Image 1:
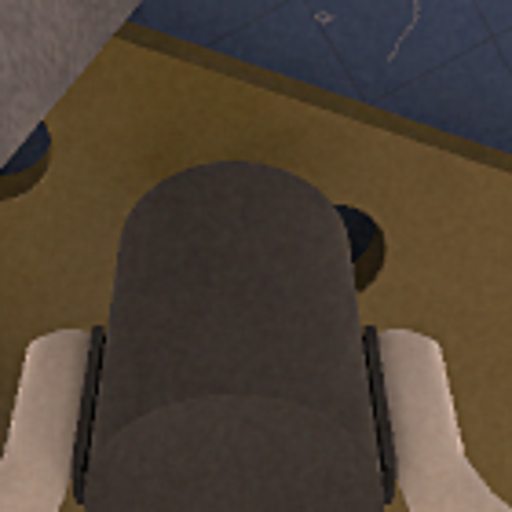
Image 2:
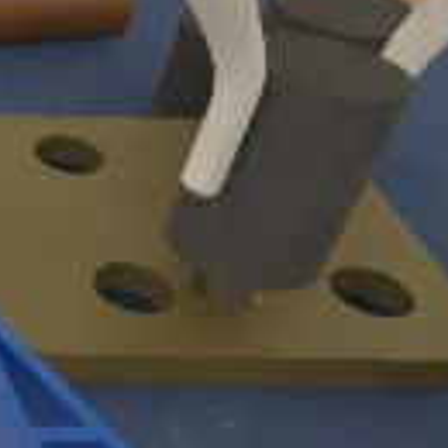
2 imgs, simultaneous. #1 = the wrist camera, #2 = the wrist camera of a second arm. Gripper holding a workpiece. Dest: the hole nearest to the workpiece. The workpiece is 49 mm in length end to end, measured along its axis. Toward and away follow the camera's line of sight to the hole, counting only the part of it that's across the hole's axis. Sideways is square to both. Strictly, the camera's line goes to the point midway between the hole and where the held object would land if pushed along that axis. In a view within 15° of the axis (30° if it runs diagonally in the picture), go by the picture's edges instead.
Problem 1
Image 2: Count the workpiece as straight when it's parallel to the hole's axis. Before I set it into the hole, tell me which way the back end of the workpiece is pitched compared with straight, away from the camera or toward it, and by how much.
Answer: Away from the camera by 6°

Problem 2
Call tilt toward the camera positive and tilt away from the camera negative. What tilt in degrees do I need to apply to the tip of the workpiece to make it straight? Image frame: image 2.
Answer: -6°

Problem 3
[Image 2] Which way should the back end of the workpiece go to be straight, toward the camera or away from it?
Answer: Toward the camera, by 6°.

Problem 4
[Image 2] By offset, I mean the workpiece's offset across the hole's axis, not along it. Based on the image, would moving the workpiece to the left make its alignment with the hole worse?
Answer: No

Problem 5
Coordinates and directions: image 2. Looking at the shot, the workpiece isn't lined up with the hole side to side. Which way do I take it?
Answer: Left

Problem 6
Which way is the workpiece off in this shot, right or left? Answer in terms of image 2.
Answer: It's off to the right.
